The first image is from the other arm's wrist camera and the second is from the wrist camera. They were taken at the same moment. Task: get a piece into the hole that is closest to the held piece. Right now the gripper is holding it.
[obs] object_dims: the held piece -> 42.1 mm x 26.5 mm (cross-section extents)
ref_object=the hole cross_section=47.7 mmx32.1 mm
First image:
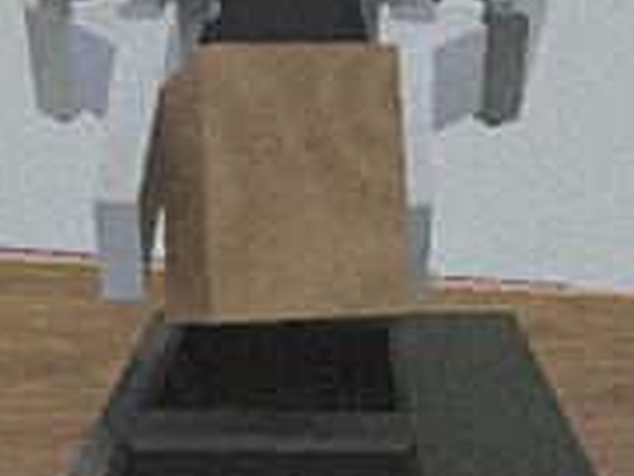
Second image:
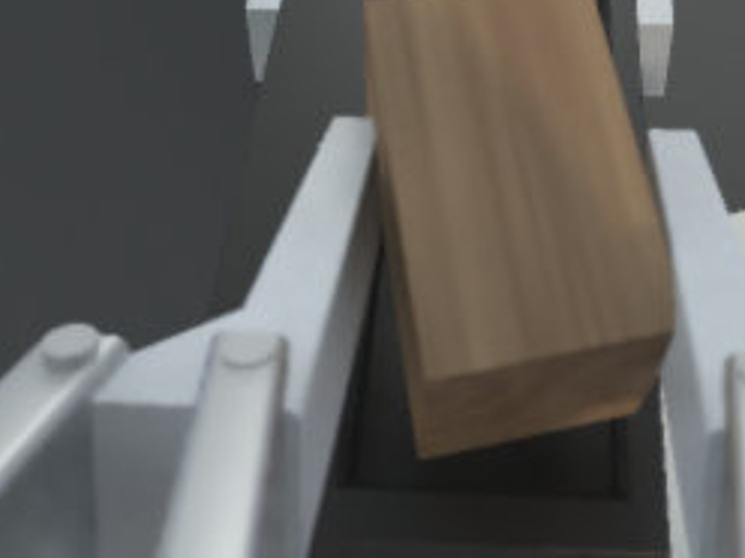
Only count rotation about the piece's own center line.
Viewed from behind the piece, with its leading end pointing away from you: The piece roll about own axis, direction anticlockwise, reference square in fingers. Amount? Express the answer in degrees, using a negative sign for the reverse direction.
14.2
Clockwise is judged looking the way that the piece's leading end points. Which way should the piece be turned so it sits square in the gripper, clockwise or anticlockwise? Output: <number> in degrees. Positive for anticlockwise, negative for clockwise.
-14.2
